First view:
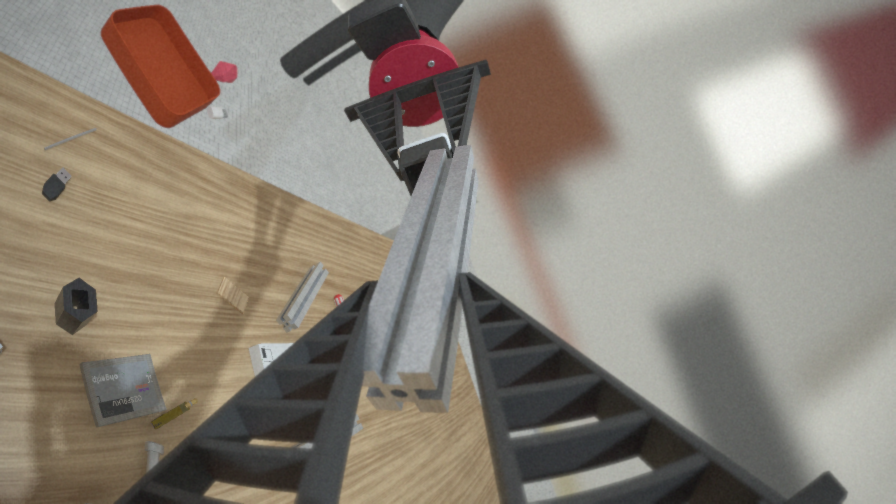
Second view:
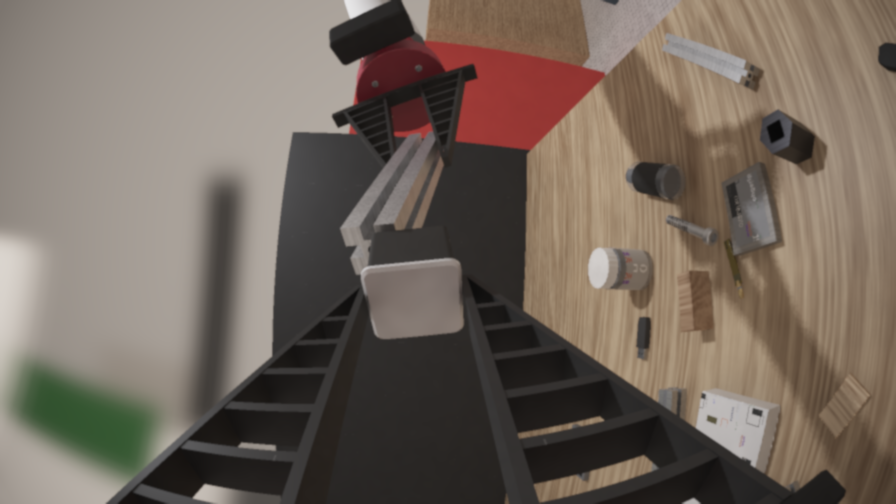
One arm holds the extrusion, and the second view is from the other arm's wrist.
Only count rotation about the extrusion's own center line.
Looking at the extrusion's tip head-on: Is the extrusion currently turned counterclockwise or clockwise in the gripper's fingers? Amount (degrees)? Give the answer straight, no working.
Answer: 9.0° clockwise

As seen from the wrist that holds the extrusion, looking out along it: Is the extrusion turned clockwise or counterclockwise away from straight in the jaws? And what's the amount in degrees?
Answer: 9.0° counterclockwise

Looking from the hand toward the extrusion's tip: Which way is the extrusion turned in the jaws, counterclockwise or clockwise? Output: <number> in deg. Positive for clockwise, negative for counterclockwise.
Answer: -9.0

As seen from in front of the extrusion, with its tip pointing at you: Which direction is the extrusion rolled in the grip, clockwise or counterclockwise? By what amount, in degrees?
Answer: 9.0° clockwise
